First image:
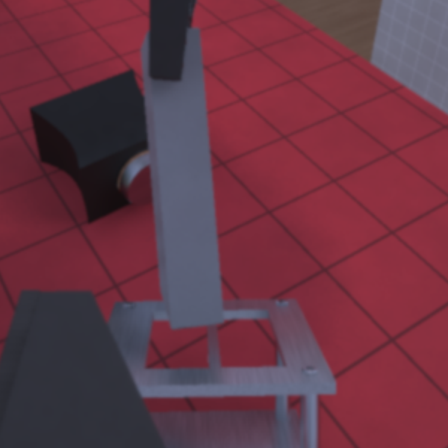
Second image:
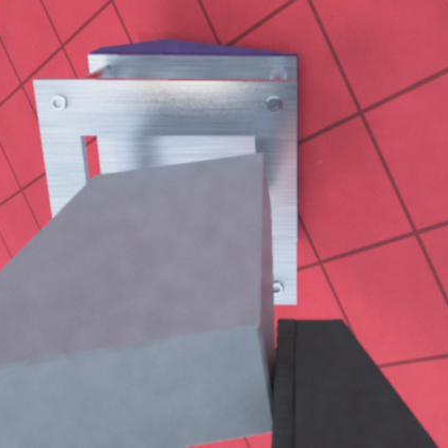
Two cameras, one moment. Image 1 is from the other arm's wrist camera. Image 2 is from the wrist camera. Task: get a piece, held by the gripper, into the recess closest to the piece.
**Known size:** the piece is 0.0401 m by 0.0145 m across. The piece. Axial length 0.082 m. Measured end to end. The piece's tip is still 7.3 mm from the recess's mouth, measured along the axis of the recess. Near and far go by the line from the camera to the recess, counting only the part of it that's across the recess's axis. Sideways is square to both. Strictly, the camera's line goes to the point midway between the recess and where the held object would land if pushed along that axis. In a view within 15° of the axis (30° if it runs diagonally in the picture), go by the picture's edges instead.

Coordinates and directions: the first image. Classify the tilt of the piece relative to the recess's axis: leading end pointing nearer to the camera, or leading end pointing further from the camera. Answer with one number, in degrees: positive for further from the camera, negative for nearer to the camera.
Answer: -3
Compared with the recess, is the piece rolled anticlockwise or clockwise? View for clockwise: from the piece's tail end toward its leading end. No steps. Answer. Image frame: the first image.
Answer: Anticlockwise
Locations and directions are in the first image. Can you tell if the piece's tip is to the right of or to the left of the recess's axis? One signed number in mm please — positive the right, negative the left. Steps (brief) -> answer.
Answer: Leading end at (189, 306), recess at (178, 336)
Gap along the axis ≈ 7.3 mm
Pushed straight in, it lands at (189, 330)
Its miss has a component of 11.5 px to the right
Scale that way ≈ 3.33 px/mm
Offset = 11.5 / 3.33 = 3.5 mm
Final answer: 3.5
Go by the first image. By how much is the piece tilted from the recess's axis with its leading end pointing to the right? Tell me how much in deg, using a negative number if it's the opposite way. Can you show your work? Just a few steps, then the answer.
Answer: Leading end at (189, 306)
50 mm back along its center line: (175, 142)
If it were straight, that would be at (187, 142)
The difference has a component of 11.2 px to the left
At about 3.32 px/mm, that's 11.2 / 3.32 = 3.4 mm
Its tail end leans asin(3.4 / 50) = 4° that way, so its leading end points to the right
Final answer: 4
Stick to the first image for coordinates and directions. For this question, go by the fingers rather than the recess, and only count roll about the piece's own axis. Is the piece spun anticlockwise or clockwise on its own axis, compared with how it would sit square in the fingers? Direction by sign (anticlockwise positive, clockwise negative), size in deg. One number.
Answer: 7
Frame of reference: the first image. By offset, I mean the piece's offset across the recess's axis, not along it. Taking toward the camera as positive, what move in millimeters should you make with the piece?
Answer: 4.8 mm
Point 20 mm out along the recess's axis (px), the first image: (177, 270)
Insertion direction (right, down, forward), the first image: [0.01, 1.00, 0.05]
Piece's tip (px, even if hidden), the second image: (185, 191)
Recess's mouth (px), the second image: (170, 168)
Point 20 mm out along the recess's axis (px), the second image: (152, 198)
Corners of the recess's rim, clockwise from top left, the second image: (80, 135), (254, 136), (256, 200), (88, 200)
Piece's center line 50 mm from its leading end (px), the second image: (146, 283)
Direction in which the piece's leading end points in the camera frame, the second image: [-0.11, -0.25, 0.96]
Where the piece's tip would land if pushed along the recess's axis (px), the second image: (190, 181)
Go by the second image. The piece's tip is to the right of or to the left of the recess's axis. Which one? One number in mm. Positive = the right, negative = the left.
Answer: 5.9
